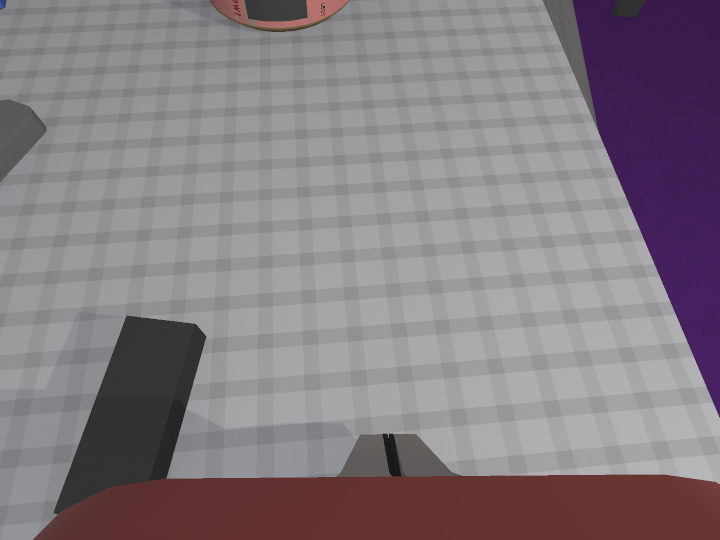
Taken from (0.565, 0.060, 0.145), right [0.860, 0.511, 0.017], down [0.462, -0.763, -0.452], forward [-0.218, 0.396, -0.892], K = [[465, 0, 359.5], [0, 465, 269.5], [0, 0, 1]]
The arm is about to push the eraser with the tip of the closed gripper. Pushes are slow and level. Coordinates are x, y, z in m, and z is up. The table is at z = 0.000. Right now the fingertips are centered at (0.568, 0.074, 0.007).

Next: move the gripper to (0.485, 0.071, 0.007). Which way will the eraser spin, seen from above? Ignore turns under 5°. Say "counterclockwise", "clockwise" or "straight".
counterclockwise
